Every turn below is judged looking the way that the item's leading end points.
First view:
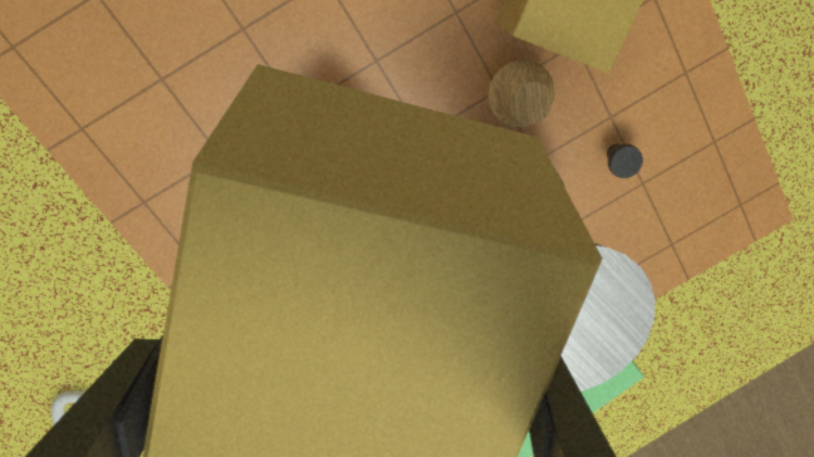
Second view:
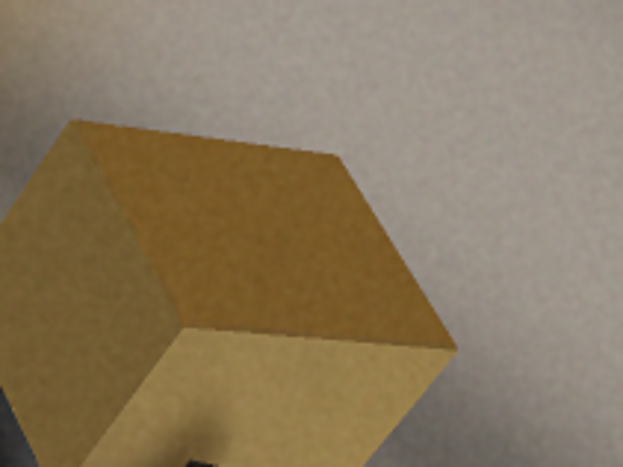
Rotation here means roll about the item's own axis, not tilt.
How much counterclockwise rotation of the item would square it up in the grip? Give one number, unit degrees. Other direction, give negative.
13
